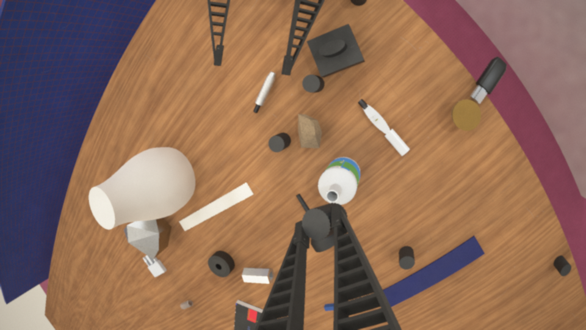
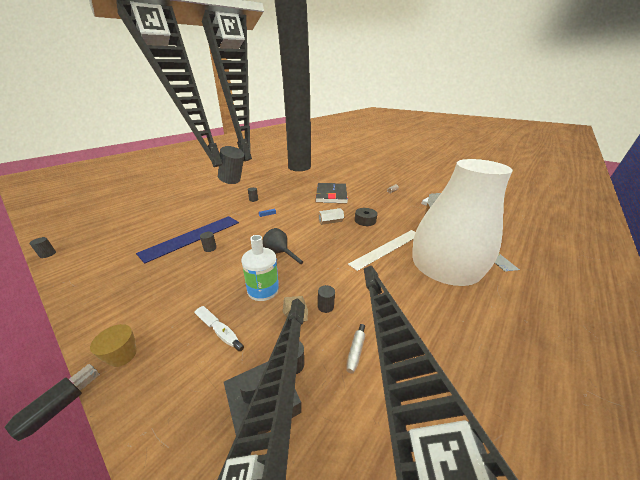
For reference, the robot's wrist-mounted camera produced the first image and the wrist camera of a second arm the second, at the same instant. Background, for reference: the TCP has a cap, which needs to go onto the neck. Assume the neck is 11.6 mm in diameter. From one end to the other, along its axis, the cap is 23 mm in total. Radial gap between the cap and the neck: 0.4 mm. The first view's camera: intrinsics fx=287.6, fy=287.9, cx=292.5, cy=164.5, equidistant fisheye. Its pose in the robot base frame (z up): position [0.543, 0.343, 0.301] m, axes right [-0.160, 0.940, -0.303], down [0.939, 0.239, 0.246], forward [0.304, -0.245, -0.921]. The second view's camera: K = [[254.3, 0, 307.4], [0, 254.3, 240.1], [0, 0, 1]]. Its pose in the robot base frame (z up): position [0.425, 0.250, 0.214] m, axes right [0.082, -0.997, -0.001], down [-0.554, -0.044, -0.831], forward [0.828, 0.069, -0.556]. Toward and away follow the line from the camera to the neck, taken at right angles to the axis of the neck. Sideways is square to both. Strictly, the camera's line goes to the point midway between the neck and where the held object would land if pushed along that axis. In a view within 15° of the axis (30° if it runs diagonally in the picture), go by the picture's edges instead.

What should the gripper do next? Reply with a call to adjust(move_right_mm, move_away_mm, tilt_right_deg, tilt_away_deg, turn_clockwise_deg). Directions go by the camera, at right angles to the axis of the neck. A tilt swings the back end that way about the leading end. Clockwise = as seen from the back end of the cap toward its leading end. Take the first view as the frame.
adjust(-7.7, 16.9, 20, 5, 0)
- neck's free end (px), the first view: (332, 196)
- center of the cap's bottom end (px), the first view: (334, 217)
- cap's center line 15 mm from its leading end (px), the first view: (322, 221)
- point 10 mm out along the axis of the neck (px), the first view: (330, 200)
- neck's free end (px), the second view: (256, 237)
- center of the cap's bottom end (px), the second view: (229, 177)
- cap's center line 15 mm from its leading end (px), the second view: (231, 161)
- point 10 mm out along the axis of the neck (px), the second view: (255, 229)
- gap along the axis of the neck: 68.5 mm
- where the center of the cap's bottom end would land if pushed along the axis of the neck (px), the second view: (241, 245)
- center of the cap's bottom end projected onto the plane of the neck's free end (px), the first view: (348, 183)
